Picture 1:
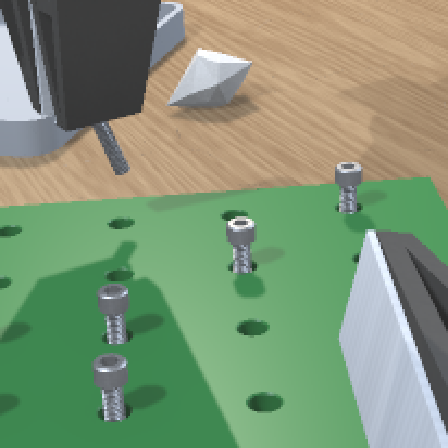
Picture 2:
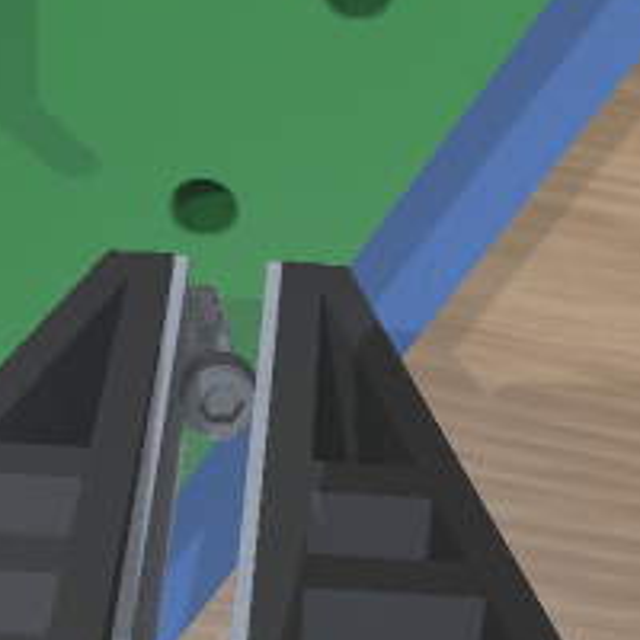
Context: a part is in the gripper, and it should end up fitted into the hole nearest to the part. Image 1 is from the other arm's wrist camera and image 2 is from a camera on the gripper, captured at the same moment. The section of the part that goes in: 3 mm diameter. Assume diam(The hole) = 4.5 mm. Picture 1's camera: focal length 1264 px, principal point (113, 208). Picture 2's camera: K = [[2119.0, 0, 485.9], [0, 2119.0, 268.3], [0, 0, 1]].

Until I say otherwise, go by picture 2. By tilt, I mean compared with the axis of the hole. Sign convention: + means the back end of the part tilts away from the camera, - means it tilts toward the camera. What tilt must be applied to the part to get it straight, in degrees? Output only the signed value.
+18.3
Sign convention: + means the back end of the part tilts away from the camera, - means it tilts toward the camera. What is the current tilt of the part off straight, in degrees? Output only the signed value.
-18.3
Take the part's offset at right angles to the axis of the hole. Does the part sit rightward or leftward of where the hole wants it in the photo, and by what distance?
Rightward, 0.8 mm
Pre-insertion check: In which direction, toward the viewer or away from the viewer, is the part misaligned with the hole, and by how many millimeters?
Away from the viewer, 1.6 mm
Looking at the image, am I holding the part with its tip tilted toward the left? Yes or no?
Yes
